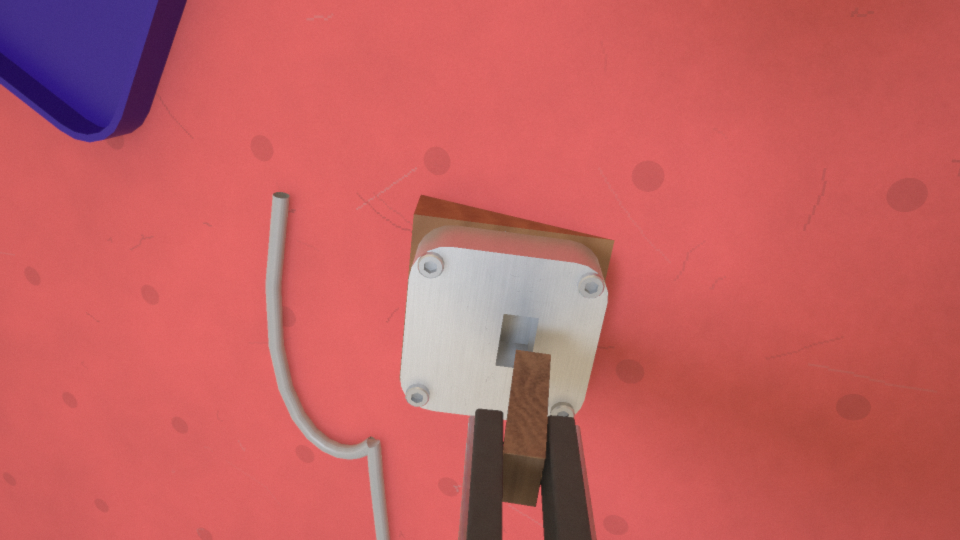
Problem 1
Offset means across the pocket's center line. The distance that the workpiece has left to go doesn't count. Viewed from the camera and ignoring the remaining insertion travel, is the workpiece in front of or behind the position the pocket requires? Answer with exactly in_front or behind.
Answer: behind
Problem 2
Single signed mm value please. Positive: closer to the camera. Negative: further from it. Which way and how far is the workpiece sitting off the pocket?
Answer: -2.3
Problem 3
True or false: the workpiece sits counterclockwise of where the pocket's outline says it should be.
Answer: True.
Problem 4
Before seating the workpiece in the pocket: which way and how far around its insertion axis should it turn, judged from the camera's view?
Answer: clockwise 2°
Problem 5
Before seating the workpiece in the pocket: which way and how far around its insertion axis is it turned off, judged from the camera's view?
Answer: counterclockwise 2°
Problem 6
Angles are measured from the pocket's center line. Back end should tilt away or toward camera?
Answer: toward
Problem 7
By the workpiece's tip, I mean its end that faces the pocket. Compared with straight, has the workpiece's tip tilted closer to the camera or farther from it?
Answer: Closer to the camera.
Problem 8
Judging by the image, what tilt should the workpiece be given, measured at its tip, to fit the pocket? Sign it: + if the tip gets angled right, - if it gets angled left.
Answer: -6°
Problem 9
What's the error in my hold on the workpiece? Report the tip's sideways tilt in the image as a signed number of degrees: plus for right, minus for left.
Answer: 6°
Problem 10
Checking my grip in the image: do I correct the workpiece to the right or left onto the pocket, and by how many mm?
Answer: Left, 3.1 mm
